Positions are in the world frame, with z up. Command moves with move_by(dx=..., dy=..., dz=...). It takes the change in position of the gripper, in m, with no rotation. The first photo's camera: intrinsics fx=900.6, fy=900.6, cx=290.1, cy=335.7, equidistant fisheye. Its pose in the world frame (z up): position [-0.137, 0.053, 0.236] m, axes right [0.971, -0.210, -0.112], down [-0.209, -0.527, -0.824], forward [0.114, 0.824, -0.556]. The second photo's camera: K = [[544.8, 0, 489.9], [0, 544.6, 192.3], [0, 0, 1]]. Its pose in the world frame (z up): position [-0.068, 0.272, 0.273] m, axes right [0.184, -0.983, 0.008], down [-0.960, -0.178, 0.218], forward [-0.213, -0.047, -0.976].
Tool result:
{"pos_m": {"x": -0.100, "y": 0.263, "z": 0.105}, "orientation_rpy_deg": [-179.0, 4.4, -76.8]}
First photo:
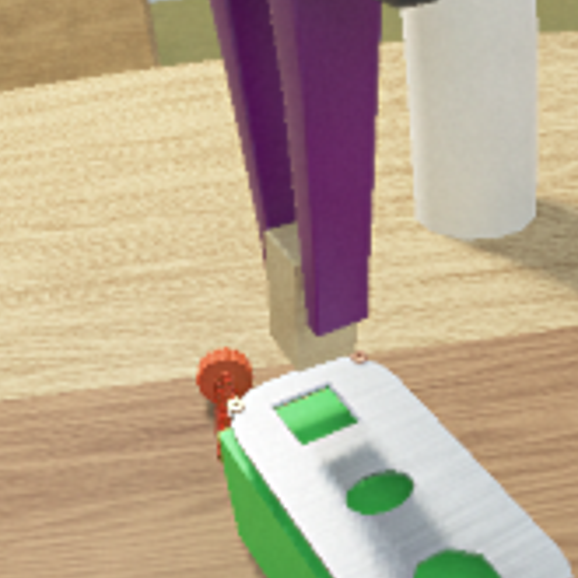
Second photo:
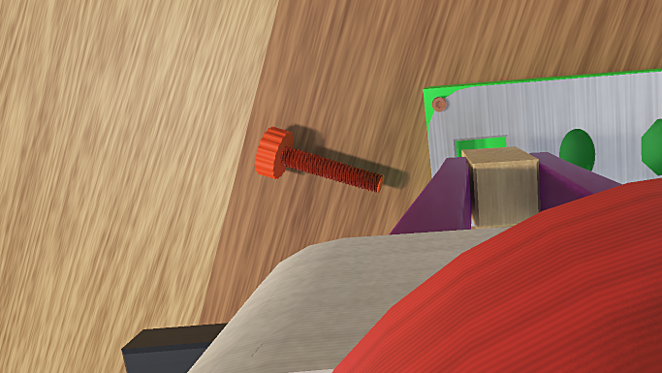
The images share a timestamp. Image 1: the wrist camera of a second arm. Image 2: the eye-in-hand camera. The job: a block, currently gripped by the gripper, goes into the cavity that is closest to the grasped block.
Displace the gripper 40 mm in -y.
move_by(dx=0.000, dy=-0.040, dz=0.000)
